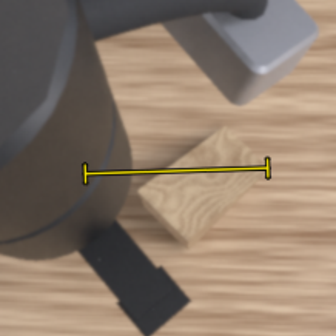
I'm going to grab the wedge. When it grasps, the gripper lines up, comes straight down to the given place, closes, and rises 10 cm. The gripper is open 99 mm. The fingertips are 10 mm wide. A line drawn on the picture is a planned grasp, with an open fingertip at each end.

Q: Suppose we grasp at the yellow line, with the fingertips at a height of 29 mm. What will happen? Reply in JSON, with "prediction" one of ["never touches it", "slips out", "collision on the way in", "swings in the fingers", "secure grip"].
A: {"prediction": "slips out"}
